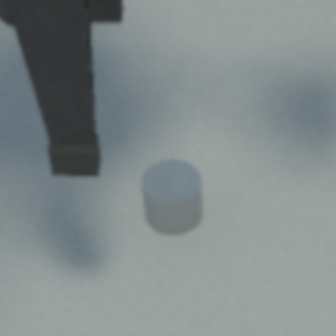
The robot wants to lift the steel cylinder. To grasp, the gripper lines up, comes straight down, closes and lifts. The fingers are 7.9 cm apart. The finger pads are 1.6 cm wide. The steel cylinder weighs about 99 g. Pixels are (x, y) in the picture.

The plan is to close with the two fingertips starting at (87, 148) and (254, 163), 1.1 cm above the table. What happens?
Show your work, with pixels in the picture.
Way in: clear.
Between the pads: nothing. They close 0.3 cm to the side of it.
Answer: The fingers miss it, and close on air.
